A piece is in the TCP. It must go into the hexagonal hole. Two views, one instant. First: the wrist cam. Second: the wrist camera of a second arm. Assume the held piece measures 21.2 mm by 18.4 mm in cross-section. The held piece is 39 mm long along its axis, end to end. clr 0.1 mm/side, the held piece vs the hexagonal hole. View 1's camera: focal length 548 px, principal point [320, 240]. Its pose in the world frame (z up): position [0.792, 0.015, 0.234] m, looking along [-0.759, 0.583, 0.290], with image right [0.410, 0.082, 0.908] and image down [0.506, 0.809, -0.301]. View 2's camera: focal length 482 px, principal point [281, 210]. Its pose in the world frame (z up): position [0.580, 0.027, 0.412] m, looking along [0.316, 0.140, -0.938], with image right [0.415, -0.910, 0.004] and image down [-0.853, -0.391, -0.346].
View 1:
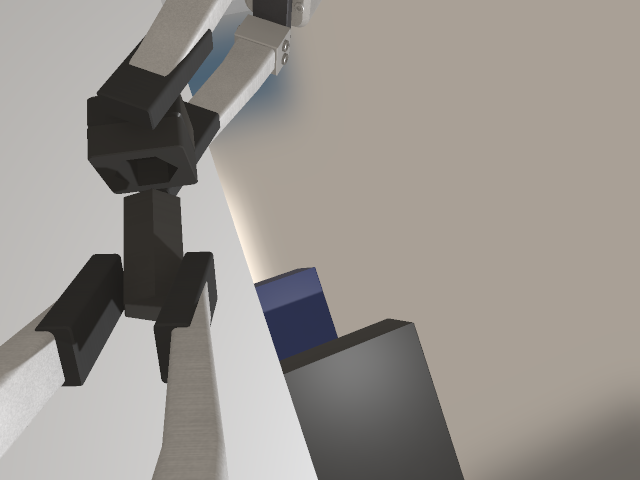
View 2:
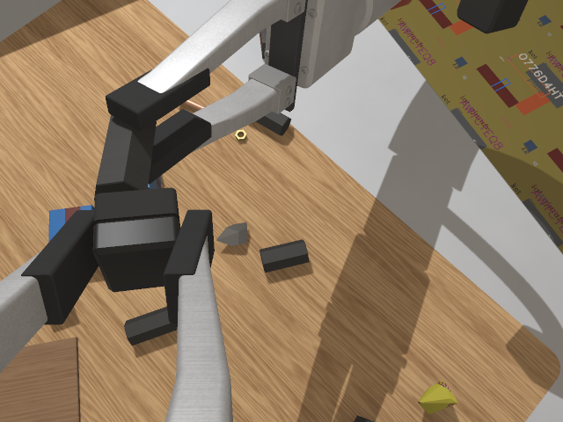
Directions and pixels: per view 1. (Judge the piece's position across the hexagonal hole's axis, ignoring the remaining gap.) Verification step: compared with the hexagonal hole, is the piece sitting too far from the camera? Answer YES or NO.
YES
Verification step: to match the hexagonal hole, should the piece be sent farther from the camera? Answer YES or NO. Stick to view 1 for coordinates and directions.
NO
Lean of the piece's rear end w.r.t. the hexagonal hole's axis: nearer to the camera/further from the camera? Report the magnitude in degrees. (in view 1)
Nearer, 8°
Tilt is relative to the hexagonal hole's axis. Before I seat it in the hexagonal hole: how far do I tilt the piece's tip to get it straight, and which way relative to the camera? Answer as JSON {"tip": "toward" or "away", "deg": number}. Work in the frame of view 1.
{"tip": "toward", "deg": 8}
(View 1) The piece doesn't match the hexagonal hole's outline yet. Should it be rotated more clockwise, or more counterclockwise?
It should be rotated more clockwise.
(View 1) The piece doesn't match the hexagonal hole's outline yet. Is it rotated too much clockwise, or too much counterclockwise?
It's rotated too much counterclockwise.
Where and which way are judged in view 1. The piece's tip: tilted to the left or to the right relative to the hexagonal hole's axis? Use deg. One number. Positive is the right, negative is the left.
1
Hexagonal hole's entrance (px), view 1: [146, 172]
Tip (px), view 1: [152, 205]
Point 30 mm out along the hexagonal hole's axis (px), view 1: [150, 254]
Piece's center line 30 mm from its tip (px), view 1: [154, 283]
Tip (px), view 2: [120, 198]
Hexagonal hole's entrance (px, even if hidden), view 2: [141, 214]
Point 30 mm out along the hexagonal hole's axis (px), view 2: [139, 154]
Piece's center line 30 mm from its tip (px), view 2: [130, 140]
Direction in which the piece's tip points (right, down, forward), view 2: [0.05, 0.82, -0.57]
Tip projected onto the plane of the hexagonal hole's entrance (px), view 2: [120, 217]
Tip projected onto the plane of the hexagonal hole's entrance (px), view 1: [151, 182]
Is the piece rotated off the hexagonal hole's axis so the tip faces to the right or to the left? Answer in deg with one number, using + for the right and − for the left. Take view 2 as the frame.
-8
